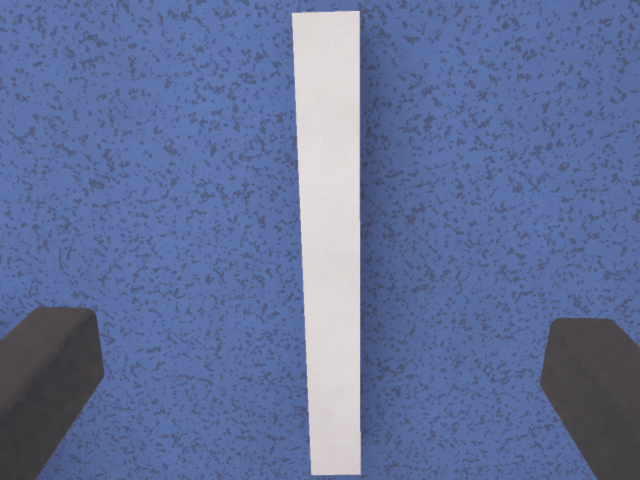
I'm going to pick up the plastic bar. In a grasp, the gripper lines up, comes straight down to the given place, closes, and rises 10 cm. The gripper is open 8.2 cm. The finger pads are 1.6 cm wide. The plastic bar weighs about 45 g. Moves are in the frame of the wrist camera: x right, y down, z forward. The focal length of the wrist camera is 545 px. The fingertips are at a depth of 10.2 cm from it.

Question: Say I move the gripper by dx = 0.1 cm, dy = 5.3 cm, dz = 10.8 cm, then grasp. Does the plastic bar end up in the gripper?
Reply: Yes.

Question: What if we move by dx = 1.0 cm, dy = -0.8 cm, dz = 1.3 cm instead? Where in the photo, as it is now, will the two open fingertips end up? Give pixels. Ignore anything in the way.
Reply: [172, 293] and [563, 301]

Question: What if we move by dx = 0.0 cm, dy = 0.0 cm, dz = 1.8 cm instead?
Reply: [135, 327] and [508, 334]
